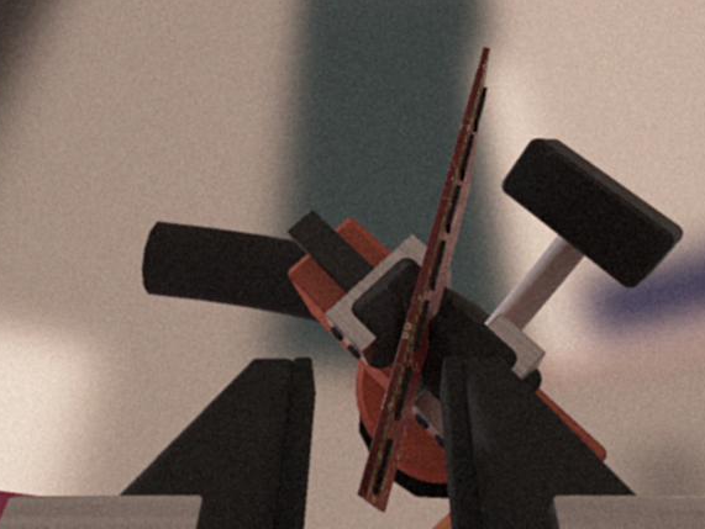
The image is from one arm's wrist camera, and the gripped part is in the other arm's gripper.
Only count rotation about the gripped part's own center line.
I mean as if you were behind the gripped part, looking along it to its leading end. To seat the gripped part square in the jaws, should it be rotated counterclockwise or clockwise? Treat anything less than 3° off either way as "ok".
Counterclockwise
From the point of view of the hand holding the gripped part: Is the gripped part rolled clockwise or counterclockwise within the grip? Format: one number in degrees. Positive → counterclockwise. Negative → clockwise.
-30
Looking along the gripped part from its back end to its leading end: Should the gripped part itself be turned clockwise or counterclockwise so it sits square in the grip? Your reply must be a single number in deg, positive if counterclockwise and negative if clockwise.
30
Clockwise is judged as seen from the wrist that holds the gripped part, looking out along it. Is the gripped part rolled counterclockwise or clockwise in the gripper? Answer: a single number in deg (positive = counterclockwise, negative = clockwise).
-30
